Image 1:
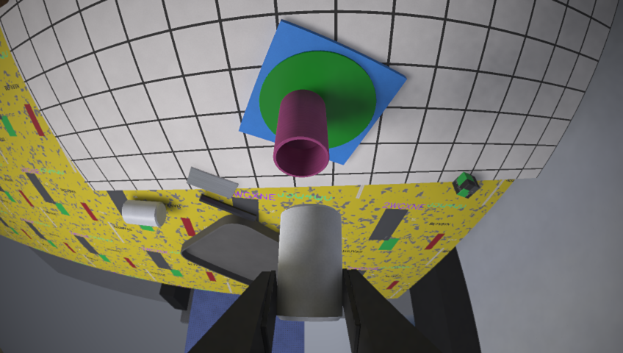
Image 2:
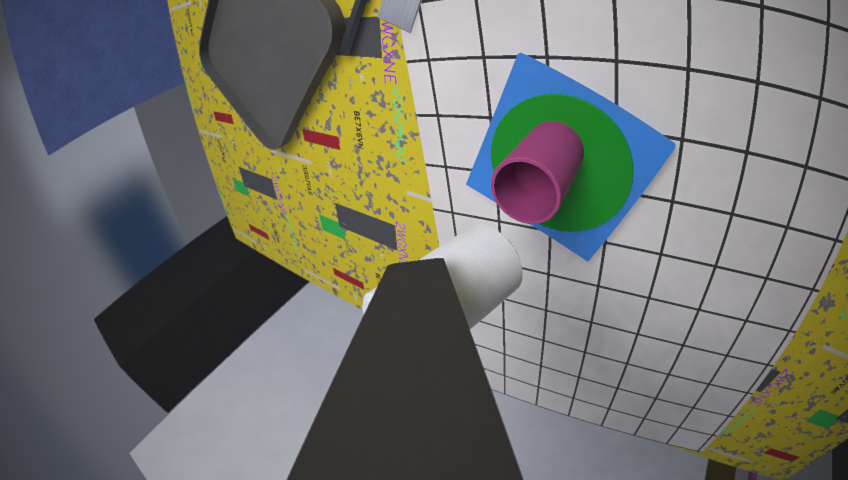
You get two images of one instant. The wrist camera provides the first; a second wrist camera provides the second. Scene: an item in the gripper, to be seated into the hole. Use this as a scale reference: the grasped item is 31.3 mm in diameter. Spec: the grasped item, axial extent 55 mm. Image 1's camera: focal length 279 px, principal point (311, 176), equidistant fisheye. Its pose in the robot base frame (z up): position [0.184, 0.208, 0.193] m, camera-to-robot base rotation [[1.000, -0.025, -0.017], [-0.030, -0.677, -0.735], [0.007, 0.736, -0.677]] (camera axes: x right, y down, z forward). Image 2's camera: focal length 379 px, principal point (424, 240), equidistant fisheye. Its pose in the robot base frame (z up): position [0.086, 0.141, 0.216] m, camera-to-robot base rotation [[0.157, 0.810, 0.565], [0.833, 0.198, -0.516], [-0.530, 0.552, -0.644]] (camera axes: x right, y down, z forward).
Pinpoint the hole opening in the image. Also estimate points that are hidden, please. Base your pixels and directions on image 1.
(301, 158)

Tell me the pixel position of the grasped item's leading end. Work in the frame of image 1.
(311, 213)

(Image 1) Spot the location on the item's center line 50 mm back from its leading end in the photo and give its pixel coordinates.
(309, 311)

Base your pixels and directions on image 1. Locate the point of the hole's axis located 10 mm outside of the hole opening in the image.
(300, 170)

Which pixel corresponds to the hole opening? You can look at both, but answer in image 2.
(524, 192)

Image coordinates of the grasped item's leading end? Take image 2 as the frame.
(494, 257)

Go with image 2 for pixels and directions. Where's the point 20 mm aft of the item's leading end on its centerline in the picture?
(459, 283)

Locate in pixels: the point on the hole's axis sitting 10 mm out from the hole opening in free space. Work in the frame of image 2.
(517, 202)

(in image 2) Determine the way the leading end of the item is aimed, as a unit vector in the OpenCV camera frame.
[0.74, -0.45, 0.50]

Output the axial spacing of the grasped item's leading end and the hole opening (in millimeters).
43.8 mm

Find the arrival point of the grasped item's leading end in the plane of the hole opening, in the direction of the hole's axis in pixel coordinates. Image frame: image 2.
(530, 204)

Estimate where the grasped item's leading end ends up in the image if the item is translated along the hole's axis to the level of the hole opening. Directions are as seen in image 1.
(310, 155)

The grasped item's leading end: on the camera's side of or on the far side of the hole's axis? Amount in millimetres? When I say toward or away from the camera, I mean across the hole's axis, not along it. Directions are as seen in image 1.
Camera's side, 3.0 mm

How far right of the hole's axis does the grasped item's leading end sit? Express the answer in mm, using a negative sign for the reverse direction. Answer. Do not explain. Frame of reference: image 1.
6.0

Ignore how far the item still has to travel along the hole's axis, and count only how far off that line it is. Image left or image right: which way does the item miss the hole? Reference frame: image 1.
Image right

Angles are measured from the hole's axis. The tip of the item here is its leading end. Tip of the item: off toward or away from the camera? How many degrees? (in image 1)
Toward, 15°

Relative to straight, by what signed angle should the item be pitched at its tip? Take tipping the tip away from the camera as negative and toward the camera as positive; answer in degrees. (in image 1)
-15°

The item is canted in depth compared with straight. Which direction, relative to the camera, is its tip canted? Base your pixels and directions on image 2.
Toward the camera
